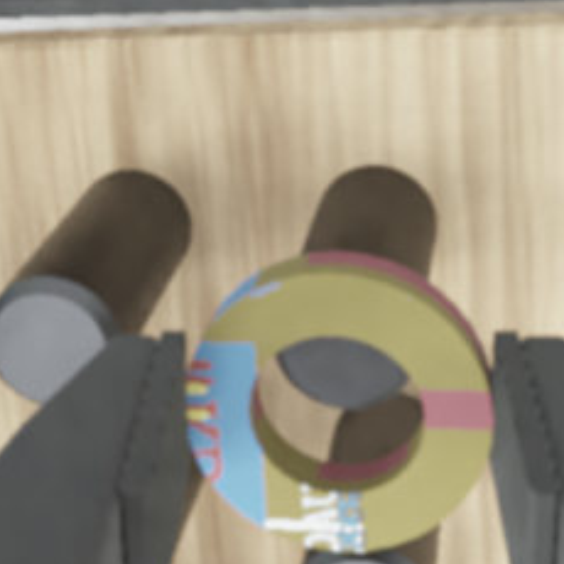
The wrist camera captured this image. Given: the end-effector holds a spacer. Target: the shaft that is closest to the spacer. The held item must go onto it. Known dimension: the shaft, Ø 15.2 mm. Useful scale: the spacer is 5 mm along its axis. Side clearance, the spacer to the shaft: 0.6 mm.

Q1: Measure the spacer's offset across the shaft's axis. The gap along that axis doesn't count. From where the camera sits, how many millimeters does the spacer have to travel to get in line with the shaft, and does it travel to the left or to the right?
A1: 0.9 mm, to the left
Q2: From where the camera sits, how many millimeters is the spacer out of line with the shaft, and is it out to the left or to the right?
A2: 0.9 mm, to the right
